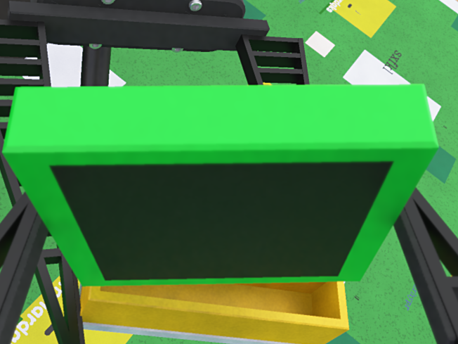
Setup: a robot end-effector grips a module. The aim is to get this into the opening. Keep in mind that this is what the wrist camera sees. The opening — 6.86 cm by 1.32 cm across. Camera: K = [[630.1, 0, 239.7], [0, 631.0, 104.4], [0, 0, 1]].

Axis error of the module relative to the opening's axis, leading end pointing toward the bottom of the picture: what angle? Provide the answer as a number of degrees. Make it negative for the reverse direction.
-3

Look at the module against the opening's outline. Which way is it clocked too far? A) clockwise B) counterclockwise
B

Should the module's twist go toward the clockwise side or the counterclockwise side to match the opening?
clockwise

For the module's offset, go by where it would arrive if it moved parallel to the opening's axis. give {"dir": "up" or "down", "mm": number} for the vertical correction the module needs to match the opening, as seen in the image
{"dir": "up", "mm": 2}

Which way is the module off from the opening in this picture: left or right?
left

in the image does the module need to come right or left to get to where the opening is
right

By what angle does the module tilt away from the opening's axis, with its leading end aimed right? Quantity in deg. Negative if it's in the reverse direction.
19
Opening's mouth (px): (227, 282)
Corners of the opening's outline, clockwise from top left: (106, 242), (336, 274), (340, 319), (99, 290)
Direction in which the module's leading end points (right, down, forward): [-0.03, 0.55, 0.84]
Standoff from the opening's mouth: 17 mm
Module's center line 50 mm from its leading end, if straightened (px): (309, 162)
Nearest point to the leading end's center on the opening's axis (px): (250, 258)
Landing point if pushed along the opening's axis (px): (201, 284)
